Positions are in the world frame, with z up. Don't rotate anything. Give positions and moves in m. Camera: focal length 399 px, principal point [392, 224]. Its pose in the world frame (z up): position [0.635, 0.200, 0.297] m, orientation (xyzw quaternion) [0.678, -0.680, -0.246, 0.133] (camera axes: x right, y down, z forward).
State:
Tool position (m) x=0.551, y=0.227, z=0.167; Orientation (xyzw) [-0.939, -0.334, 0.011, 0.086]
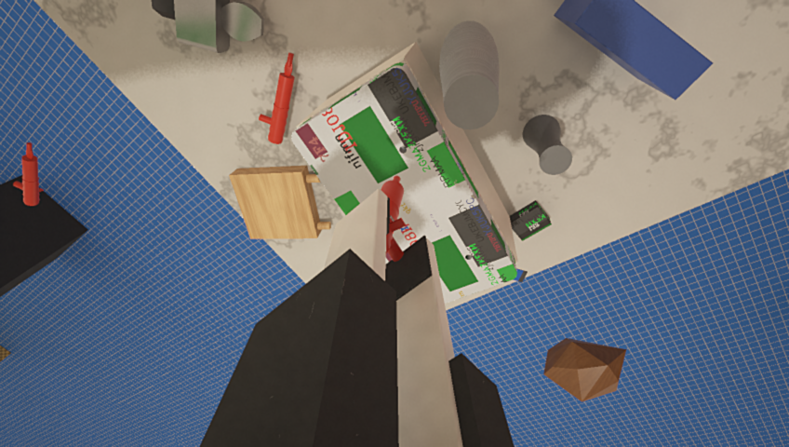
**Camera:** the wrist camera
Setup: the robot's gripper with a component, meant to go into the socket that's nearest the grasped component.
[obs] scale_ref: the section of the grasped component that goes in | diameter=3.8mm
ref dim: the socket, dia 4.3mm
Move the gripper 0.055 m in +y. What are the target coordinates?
x=0.551, y=0.282, z=0.167
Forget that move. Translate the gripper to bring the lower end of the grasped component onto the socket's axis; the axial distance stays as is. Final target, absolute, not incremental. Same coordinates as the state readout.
x=0.554, y=0.228, z=0.167
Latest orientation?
[-0.939, -0.334, 0.011, 0.086]
